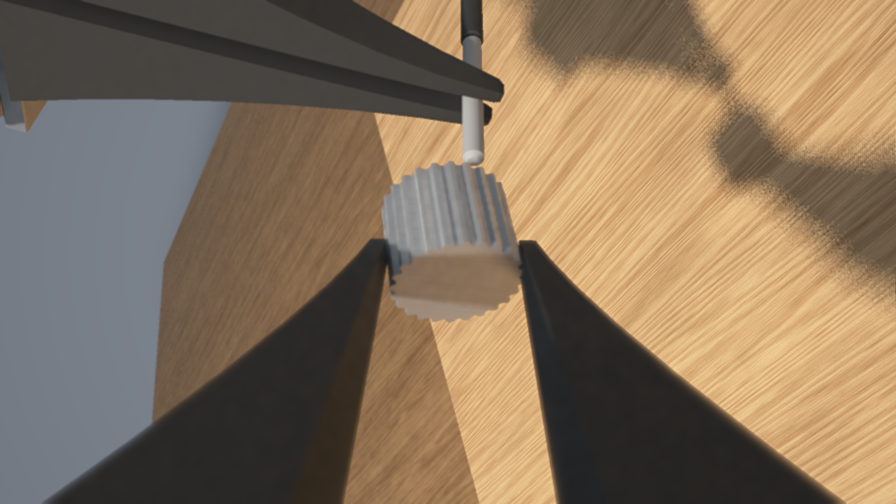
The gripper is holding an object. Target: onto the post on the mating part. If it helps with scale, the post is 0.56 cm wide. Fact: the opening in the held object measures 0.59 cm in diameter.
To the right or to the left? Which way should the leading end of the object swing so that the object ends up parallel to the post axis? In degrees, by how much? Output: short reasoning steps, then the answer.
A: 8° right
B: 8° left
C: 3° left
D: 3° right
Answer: Leading end at [444, 206]
20 mm back along its center line: [455, 273]
If it were straight, that would be at [442, 274]
The difference has a component of 13.2 px to the right
At about 4.55 px/mm, that's 13.2 / 4.55 = 2.9 mm
Its rear end leans asin(2.9 / 20) = 8° that way, so its leading end points to the left
Answer: A

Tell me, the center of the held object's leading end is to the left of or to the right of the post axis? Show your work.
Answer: Leading end at [444, 206], post at [473, 161]
Gap along the axis ≈ 15.0 mm
Pushed straight on, it lands at [445, 161]
Its miss has a component of 28.5 px to the left
Scale that way ≈ 3.99 px/mm
Offset = 28.5 / 3.99 = 7.1 mm
Answer: Left

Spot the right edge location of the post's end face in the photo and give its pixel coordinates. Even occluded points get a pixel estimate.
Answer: [479, 161]

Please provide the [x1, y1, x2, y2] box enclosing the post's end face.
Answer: [467, 157, 479, 166]

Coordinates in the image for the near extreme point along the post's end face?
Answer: [473, 157]

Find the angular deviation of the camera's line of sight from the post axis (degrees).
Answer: 45°

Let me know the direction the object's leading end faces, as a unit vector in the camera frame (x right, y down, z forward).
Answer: [-0.13, -0.78, 0.61]
